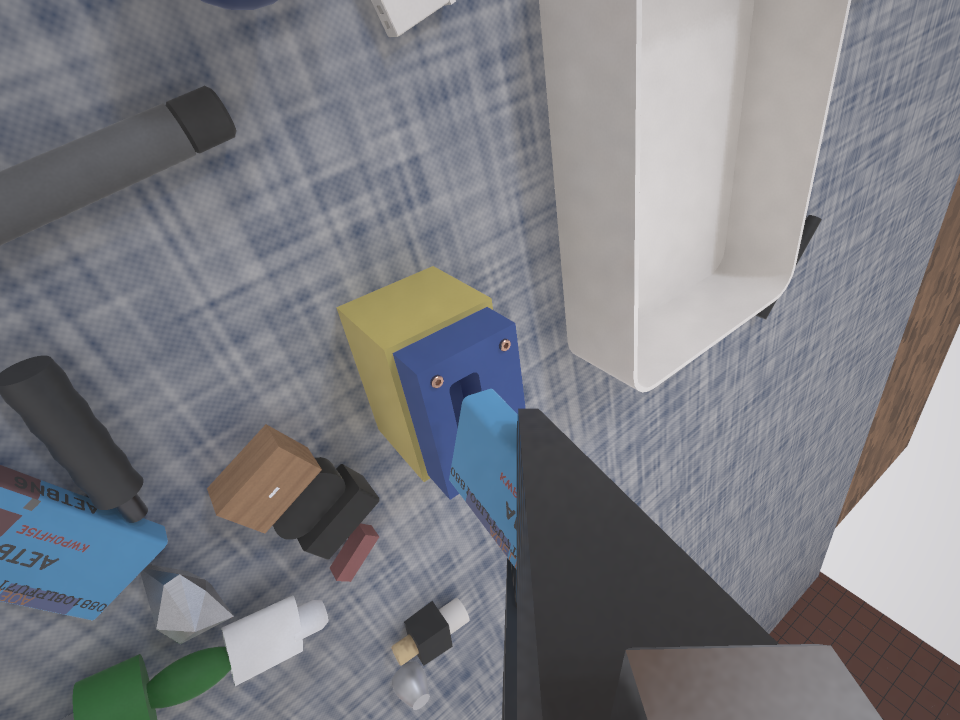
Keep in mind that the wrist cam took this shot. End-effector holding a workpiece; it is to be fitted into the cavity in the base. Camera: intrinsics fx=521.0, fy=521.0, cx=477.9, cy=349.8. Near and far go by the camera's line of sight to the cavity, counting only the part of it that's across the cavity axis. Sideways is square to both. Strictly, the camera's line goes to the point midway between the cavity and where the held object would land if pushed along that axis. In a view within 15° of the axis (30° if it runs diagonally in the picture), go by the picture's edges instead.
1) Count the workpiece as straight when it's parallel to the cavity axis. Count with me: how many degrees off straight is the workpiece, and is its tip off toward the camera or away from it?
7 degrees, toward the camera.

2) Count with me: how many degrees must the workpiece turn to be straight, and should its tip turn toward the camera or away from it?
7 degrees, away from the camera.

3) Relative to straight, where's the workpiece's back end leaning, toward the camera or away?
It's leaning away from the camera.

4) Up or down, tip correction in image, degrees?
Down 6°

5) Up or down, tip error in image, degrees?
Up 6°

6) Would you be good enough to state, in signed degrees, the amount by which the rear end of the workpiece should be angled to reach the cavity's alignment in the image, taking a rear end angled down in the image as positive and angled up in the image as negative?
-6°

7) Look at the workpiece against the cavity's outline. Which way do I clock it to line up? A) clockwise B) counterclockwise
B

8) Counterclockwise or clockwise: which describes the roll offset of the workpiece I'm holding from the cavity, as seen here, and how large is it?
Clockwise, 14°.

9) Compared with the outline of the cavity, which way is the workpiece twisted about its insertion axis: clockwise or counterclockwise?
It's twisted clockwise.

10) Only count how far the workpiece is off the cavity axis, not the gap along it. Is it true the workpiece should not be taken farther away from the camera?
No

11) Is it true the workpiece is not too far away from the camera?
Yes
